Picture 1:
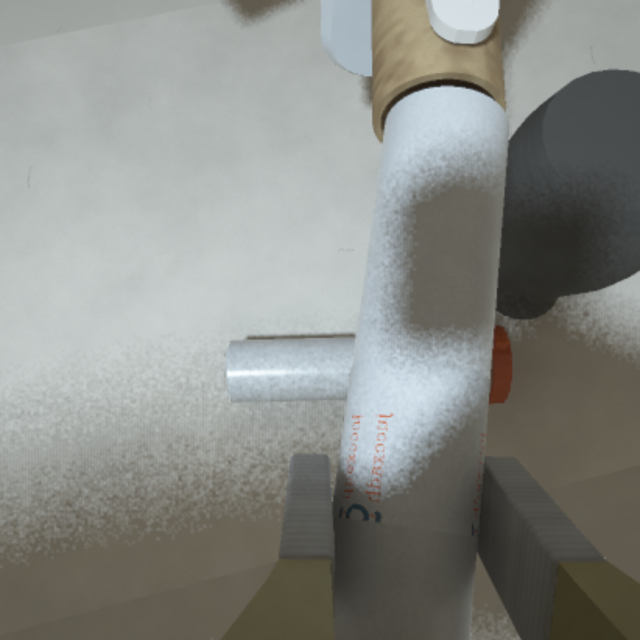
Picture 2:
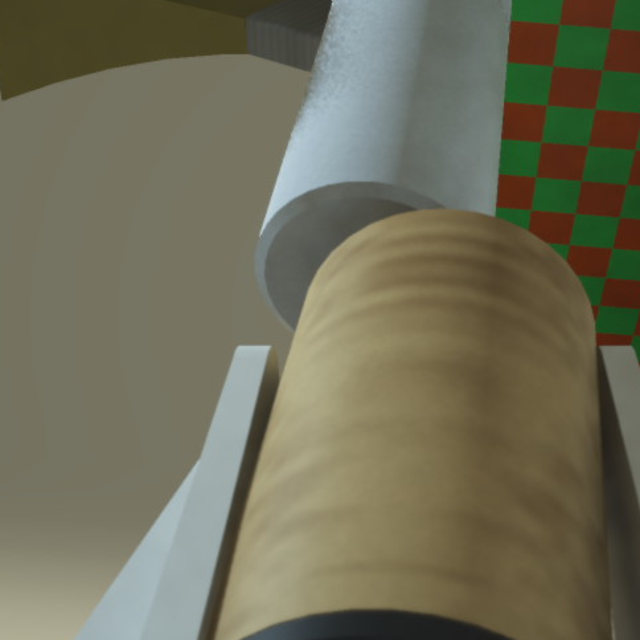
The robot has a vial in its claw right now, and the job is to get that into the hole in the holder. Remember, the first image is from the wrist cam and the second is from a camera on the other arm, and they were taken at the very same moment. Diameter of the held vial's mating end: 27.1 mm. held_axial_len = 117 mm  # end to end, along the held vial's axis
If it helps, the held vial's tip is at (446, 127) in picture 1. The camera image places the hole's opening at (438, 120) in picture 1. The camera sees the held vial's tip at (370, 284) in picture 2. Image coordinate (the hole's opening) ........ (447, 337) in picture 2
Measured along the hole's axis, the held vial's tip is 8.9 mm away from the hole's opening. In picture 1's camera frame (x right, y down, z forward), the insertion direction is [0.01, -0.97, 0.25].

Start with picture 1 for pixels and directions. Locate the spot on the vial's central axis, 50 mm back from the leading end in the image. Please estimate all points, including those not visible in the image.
(423, 340)

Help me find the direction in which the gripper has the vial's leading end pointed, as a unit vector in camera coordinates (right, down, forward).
[0.14, -0.96, 0.25]

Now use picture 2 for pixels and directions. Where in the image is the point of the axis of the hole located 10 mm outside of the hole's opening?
(453, 287)

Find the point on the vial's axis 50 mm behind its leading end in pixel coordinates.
(412, 62)

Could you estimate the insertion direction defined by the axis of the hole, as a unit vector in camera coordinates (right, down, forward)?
[-0.08, 0.56, -0.83]

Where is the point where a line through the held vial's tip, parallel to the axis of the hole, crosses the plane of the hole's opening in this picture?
(360, 328)

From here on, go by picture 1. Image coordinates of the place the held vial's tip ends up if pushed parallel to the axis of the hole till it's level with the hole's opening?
(444, 93)

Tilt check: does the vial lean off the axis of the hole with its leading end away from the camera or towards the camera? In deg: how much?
away, 2°

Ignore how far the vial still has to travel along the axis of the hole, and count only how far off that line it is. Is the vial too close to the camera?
Yes.

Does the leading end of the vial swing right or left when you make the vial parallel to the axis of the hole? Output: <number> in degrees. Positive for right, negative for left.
-7

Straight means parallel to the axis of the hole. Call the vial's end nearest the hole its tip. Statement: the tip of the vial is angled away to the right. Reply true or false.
true

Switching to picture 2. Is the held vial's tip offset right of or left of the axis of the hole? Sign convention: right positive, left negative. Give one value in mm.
-9

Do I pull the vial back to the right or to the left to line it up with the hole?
right
